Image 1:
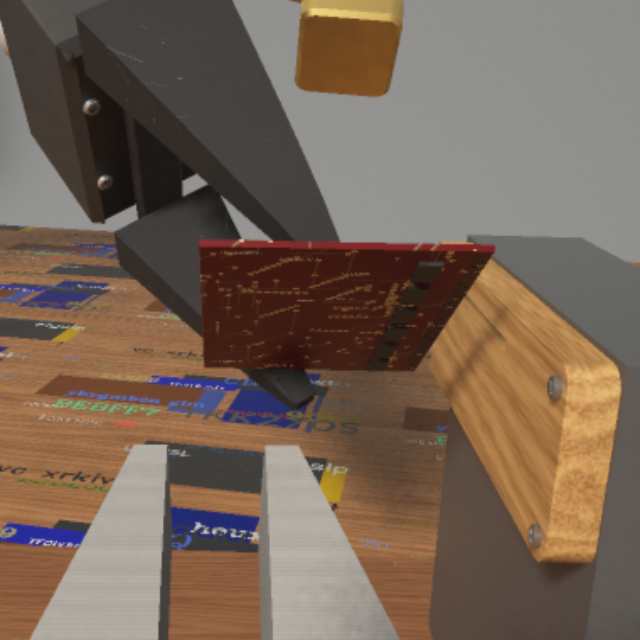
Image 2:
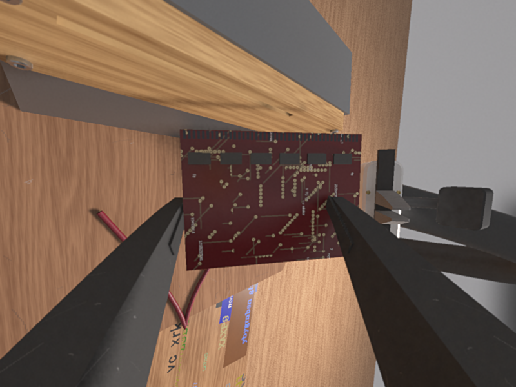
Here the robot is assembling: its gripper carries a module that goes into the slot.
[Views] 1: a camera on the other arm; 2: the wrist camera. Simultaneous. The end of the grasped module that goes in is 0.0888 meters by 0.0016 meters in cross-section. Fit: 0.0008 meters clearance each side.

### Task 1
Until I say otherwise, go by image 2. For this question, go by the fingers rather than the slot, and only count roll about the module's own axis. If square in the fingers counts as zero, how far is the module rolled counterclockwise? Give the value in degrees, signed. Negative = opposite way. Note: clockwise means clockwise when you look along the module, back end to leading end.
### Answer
-9
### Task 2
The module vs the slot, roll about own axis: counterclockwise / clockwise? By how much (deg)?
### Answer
counterclockwise, 34°
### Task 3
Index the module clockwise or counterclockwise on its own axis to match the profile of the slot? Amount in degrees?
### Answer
clockwise, 34°
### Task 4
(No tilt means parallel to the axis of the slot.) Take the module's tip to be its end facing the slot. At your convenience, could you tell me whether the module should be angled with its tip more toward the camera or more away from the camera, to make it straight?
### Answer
Away
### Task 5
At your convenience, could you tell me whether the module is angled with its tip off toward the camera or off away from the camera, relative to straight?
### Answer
Toward
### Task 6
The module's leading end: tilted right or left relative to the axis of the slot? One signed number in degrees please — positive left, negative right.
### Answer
+1
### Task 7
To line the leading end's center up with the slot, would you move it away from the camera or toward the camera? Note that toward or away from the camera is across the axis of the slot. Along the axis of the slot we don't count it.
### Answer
toward
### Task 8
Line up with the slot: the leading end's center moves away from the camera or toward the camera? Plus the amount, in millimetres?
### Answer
toward, 19.3 mm
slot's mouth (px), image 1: x=468, y=303
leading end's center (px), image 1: x=448, y=318
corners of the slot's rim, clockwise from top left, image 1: x=442, y=268, x=505, y=339, x=504, y=351, x=441, y=277
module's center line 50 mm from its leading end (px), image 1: x=256, y=315
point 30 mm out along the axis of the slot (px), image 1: x=365, y=300
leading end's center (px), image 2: x=277, y=132
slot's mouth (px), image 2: x=222, y=87
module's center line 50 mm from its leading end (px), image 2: x=277, y=234
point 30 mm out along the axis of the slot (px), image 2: x=222, y=167
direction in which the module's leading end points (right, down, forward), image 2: [-0.01, -0.99, -0.10]
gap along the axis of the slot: 11.5 mm
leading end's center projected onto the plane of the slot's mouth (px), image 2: x=277, y=107
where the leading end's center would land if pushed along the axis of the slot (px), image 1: x=492, y=320
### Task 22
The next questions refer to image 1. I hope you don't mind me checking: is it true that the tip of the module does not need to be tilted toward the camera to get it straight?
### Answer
No
